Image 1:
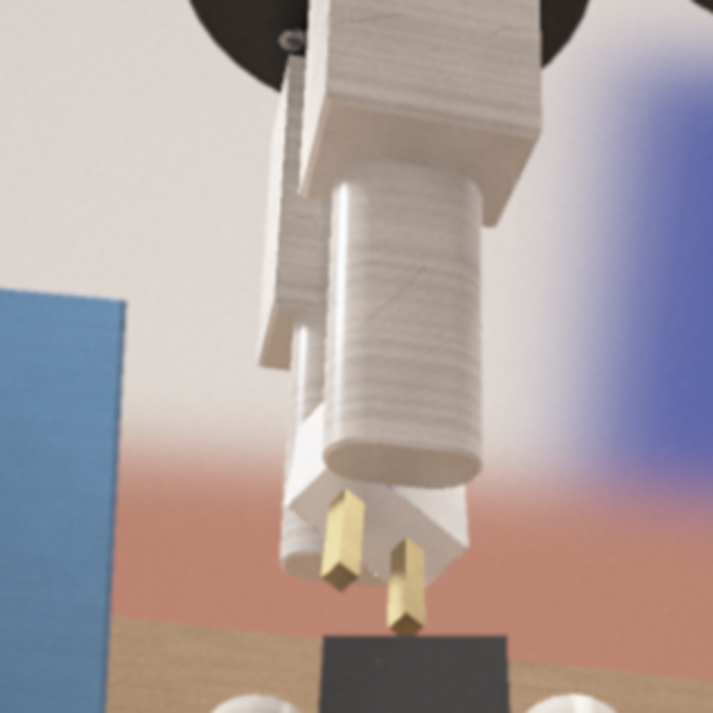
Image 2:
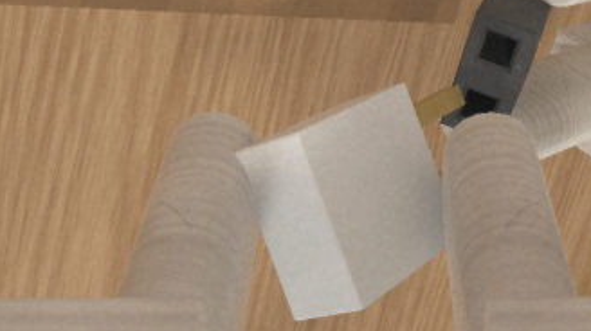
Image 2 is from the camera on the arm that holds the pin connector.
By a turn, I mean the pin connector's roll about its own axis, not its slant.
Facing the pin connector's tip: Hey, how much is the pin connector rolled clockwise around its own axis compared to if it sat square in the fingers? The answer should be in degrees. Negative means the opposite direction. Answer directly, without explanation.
+26
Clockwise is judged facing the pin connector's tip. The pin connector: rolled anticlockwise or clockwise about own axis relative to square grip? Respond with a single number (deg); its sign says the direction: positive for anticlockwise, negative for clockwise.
-26
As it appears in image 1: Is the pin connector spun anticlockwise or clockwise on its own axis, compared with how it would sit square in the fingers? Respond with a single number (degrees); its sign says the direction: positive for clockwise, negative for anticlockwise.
+26
